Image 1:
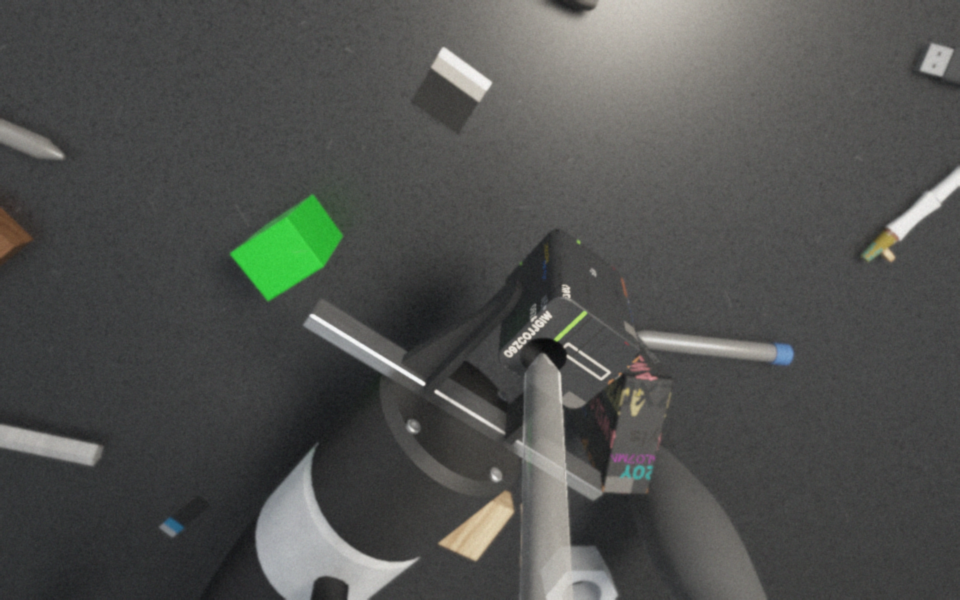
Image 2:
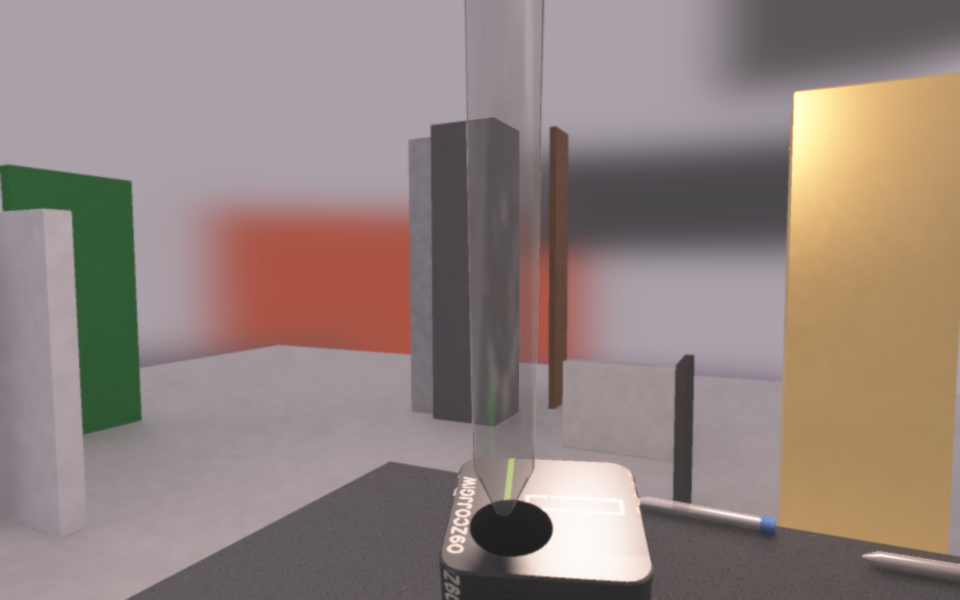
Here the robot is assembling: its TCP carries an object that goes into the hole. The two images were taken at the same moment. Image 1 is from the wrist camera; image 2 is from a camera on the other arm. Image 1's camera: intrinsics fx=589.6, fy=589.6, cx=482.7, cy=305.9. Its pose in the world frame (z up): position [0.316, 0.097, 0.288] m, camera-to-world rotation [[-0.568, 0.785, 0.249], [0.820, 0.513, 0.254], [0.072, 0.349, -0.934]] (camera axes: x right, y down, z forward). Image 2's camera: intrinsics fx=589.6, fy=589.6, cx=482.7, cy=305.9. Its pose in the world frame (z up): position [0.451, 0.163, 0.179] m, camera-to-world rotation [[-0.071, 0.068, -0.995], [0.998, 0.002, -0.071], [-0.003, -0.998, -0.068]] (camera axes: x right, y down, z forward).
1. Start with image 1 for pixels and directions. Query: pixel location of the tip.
[542, 356]
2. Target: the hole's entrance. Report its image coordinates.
[543, 356]
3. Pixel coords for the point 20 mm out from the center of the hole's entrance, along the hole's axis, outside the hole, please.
[543, 404]
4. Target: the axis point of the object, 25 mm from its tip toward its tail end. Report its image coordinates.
[543, 420]
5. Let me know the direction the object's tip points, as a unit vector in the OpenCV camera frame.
[0.07, -0.55, 0.83]
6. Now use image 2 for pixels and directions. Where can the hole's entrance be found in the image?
[511, 526]
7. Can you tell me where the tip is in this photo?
[503, 510]
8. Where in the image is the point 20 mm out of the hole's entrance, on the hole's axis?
[510, 416]
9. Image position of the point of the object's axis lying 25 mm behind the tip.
[503, 369]
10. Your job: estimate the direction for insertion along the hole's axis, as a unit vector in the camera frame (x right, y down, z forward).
[0.02, 0.94, 0.33]
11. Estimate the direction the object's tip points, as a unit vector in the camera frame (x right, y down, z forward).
[0.01, 0.94, 0.33]
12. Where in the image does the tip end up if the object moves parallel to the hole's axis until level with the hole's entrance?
[503, 521]
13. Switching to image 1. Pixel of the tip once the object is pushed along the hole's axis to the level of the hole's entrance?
[542, 352]
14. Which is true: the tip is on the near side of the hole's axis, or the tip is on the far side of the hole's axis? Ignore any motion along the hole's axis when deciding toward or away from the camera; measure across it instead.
near side
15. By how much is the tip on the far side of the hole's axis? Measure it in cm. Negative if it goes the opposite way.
-0.2
